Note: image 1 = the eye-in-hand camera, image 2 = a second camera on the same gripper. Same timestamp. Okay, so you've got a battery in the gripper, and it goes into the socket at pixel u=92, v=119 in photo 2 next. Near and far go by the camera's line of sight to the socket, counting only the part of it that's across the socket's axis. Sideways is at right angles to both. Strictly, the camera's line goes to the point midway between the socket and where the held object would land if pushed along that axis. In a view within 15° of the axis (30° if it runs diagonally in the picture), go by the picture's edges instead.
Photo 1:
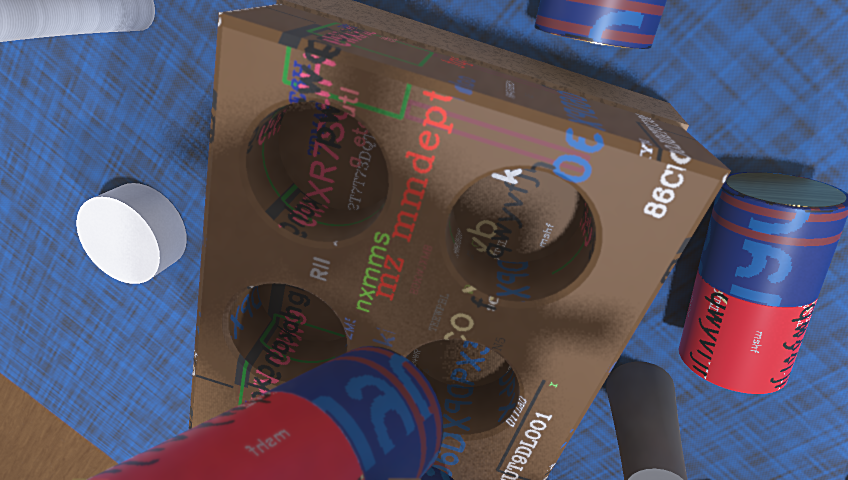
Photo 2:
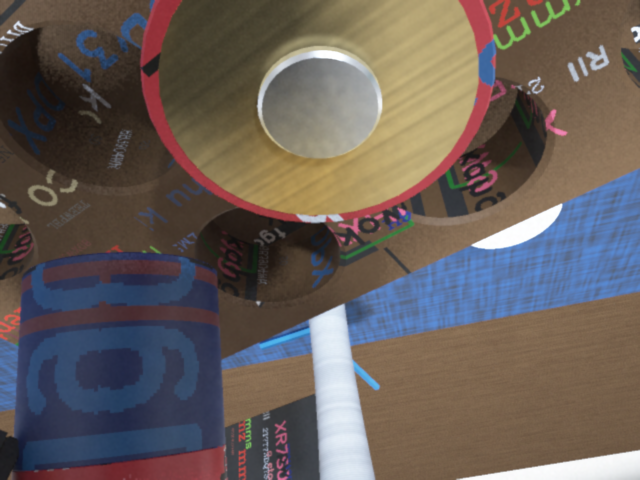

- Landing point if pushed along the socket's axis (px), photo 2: (146, 196)
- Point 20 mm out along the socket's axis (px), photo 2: (50, 214)

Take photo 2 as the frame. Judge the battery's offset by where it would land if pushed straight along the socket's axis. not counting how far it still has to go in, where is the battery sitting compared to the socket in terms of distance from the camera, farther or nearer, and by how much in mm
farther, 11 mm

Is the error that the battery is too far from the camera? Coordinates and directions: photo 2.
Yes
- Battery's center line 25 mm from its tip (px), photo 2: (125, 461)
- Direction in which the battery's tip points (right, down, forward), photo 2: [-0.10, -0.95, 0.28]
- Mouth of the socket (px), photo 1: (456, 392)
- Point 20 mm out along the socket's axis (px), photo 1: (447, 468)

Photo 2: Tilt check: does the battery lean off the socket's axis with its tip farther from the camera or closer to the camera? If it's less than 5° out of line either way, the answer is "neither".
Closer

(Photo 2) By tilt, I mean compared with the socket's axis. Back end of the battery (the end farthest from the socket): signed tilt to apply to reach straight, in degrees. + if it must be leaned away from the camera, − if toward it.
-22°

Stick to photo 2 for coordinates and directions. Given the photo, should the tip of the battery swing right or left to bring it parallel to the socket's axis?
Right

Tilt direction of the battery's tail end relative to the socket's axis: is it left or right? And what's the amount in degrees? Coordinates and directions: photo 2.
Right, 16°
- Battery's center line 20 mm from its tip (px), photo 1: (312, 464)
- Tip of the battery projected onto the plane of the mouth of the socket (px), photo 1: (398, 354)
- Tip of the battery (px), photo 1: (381, 413)
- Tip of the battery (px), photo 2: (124, 275)
